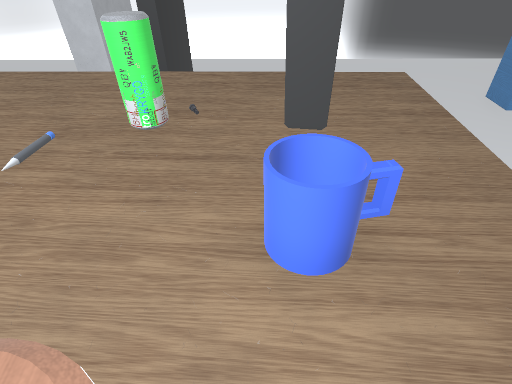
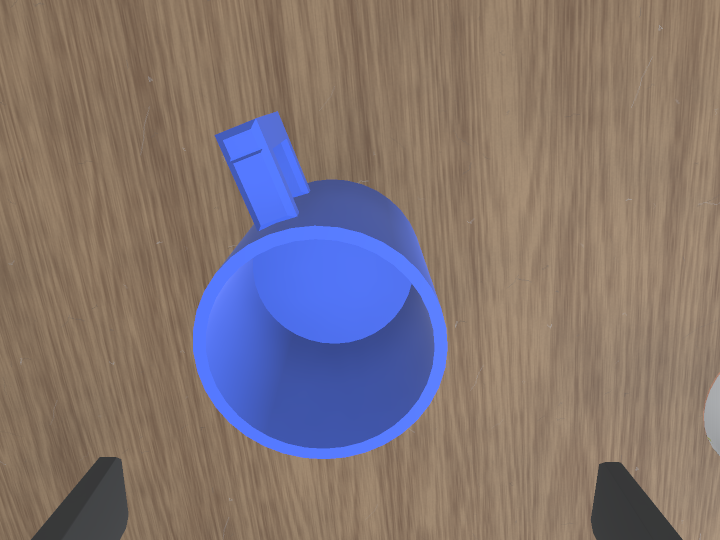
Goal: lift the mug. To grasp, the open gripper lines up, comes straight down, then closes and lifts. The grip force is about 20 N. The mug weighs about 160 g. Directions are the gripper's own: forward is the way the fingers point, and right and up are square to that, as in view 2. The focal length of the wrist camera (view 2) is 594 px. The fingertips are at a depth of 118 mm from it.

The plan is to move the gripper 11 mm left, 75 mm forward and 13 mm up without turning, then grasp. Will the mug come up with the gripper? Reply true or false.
true

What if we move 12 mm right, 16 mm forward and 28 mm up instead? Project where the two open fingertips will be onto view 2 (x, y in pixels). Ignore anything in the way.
(198, 327) and (641, 331)
